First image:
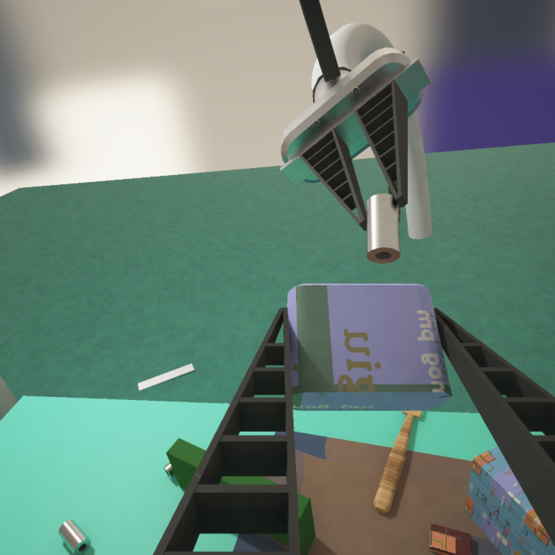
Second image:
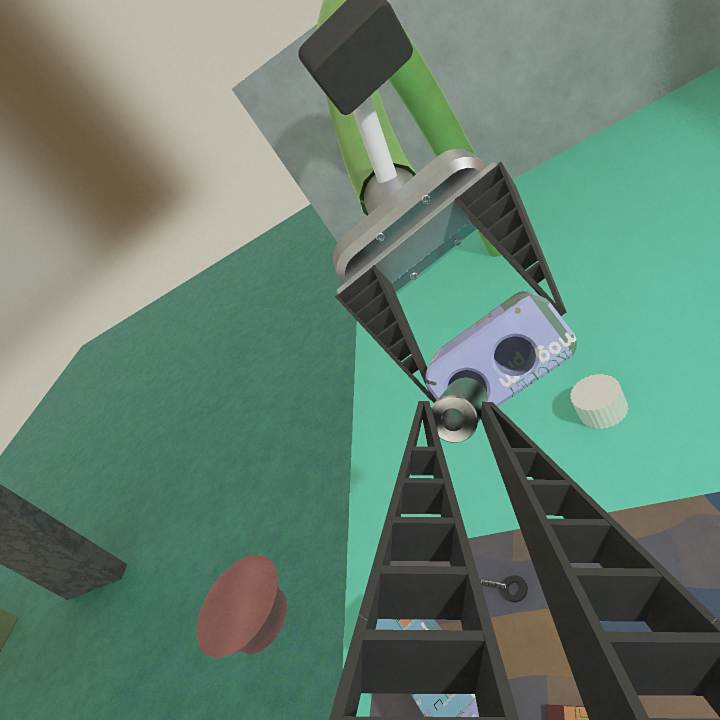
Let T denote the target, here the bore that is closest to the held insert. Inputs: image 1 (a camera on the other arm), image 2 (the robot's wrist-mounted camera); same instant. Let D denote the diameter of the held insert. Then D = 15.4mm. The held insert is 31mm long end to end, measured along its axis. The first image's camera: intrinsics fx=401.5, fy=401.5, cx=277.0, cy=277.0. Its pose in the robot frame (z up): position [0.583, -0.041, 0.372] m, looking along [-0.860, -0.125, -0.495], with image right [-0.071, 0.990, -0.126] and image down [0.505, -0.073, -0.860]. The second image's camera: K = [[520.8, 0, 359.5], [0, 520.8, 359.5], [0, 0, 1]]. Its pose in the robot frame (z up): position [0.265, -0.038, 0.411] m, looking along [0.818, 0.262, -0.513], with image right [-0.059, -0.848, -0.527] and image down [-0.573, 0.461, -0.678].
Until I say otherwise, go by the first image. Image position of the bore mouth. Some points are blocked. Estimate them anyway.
(392, 300)

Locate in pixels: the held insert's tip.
(383, 255)

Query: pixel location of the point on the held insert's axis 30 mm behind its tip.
(382, 203)

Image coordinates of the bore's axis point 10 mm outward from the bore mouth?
(388, 281)

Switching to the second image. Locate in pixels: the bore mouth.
(466, 390)

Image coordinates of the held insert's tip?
(466, 398)

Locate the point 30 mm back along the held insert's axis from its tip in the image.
(453, 419)

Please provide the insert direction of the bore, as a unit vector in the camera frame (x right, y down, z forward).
[0.21, -0.16, 0.96]

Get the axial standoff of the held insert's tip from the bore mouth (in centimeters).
2.28 cm

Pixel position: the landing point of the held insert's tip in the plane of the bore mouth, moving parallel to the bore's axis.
(467, 385)

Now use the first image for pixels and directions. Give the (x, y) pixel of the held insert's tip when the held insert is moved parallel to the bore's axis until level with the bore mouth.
(390, 299)

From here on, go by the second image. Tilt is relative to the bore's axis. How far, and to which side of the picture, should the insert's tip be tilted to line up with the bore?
7° to the left

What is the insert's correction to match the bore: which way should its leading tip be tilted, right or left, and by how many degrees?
Left, 7 degrees

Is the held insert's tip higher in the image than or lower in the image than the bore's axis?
Higher

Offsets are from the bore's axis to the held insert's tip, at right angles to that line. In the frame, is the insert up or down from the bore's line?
It's up from the line in the frame.

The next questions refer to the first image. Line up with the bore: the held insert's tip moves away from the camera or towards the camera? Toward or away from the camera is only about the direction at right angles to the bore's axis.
Away

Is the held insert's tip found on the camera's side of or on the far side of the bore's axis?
Camera's side
